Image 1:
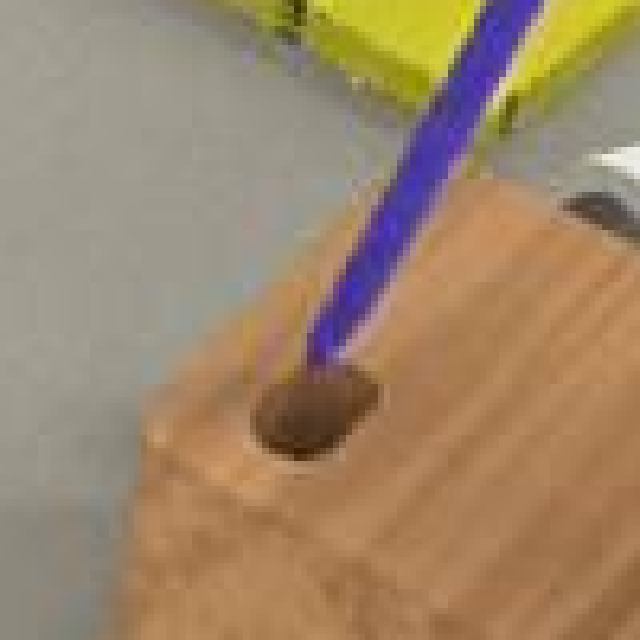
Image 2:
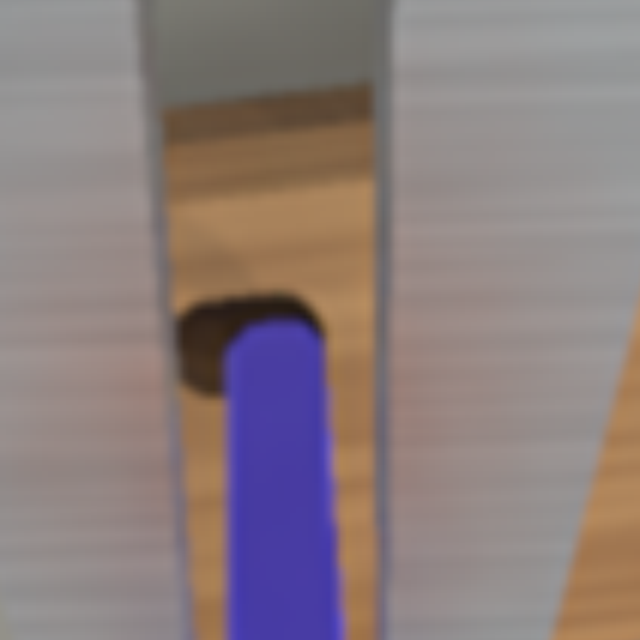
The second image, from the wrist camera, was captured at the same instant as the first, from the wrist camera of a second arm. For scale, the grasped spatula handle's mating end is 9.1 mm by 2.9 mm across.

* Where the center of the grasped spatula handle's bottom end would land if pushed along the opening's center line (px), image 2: [276, 323]
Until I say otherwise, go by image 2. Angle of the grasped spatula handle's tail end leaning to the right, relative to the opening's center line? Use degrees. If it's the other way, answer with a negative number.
1
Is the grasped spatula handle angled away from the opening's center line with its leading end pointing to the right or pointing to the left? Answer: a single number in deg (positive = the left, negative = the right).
1
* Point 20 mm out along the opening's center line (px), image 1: [350, 236]
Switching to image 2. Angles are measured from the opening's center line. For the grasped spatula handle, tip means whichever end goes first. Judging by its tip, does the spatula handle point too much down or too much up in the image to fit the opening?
up
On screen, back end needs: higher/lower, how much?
Higher, 14°
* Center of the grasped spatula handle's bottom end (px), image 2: [275, 332]
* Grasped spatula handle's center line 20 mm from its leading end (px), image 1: [404, 204]
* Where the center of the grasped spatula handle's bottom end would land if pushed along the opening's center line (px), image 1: [317, 383]
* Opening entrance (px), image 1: [314, 408]
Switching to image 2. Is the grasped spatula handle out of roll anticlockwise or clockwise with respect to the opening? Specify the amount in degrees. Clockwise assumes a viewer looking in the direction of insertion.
1° clockwise
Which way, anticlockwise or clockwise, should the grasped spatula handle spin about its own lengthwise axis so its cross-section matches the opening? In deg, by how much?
1° anticlockwise
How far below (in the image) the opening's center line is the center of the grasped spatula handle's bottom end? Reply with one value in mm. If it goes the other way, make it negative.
-2.0
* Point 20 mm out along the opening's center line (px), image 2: [241, 395]
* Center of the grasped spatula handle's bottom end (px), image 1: [323, 352]
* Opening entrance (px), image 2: [246, 345]
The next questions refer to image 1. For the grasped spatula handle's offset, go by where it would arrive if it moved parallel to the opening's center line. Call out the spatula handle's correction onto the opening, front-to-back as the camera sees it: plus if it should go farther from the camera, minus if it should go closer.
-3.5 mm
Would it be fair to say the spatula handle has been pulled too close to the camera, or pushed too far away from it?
pushed
